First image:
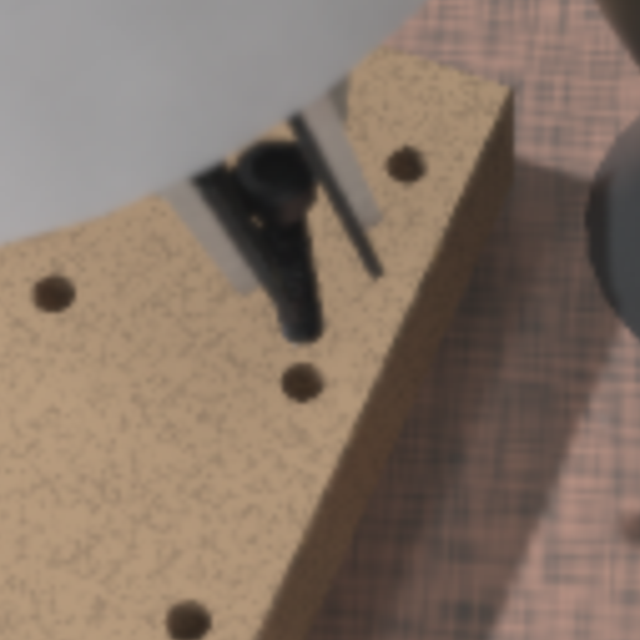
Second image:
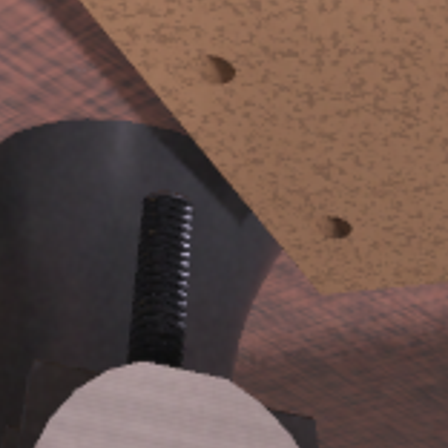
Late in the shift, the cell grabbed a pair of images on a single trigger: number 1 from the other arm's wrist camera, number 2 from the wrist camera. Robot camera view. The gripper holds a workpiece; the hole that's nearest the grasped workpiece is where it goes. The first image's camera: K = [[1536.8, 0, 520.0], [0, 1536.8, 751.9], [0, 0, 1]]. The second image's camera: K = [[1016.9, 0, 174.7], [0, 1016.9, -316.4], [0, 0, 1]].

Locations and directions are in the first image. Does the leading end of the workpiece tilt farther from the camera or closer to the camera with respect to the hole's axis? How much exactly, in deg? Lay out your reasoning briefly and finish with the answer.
Leading end at [303, 328]
20 mm back along its center line: [279, 202]
If it were straight, that would be at [278, 214]
The difference has a component of 12.5 px farther from the camera
At about 8.91 px/mm, that's 12.5 / 8.91 = 1.4 mm
Its tail end leans asin(1.4 / 20) = 4° that way, so its leading end points closer to the camera
So: Closer, 4 deg
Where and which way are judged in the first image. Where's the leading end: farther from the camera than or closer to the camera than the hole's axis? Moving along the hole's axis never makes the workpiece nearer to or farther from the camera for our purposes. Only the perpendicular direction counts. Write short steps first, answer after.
The first image: leading end at [303, 328], hole at [303, 382]
The second image: leading end at [168, 202], hole at [210, 70]
Let g be the gap along the axis, d the offset away from the first image's camera, and s the offset to the right in the first image
s ≈ 1.3 mm
In the first image it looks 5.6 mm out along the axis: 0.51 g + 0.86 d - 0.01 s = 5.6
In the second image it looks 12.2 mm out along the axis: 0.83 g + 0.23 d + 0.5 s = 12.2
Solving: g = 14.5 mm, d = -2.1 mm
So: Closer
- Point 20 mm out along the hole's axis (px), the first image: [280, 285]
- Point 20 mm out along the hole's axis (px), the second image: [186, 266]
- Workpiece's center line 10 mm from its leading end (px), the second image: [158, 319]
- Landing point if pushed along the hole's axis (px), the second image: [187, 68]
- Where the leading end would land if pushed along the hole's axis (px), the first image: [317, 395]
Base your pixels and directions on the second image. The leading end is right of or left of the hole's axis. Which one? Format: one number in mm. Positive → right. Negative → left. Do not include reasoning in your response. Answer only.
-2.4
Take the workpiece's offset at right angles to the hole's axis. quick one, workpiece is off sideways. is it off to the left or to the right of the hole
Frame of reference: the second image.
to the left
